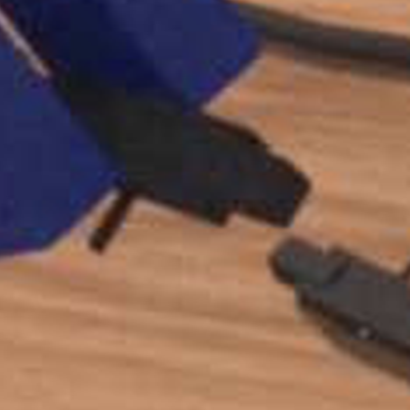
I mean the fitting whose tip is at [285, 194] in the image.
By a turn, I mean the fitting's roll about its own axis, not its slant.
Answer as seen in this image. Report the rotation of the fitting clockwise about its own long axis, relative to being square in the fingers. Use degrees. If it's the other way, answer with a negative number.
-21

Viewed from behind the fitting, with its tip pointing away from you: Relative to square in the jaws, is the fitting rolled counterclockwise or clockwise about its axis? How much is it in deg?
21° clockwise

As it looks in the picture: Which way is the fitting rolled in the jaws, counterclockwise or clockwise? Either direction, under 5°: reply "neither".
Counterclockwise
